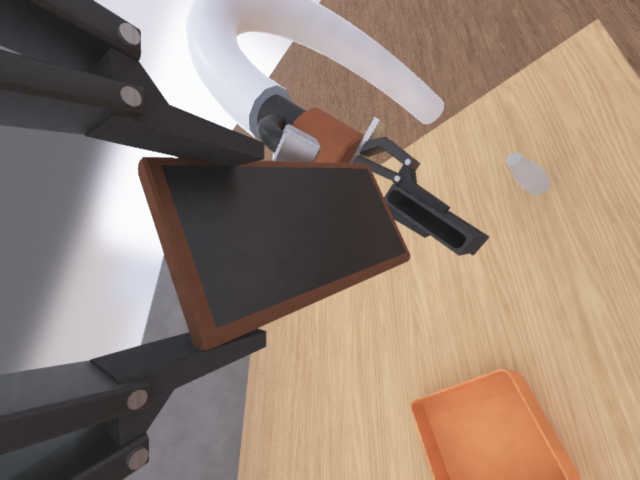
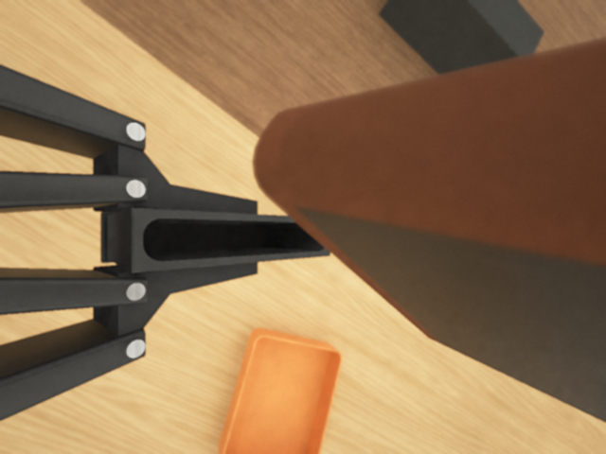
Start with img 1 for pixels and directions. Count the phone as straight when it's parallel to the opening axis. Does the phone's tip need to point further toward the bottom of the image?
Yes
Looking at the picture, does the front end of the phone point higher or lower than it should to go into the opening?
higher
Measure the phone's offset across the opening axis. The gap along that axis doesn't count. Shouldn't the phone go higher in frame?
Yes
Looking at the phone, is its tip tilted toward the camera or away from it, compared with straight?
toward
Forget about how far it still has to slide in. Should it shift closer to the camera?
Yes
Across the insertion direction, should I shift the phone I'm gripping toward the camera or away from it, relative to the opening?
I should shift it toward the camera.
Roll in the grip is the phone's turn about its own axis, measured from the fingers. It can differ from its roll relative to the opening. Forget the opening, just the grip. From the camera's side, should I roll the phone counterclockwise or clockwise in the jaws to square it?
clockwise
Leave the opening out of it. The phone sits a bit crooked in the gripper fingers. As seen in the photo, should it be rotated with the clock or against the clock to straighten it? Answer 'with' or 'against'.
with
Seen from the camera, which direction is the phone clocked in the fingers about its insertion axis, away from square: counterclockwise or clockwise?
counterclockwise
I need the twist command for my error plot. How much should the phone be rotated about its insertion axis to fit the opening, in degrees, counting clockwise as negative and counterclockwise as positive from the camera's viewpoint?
30.5°
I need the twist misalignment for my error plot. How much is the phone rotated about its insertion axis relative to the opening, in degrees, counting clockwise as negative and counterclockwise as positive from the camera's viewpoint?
-30.5°
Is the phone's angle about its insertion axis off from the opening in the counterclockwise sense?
No.
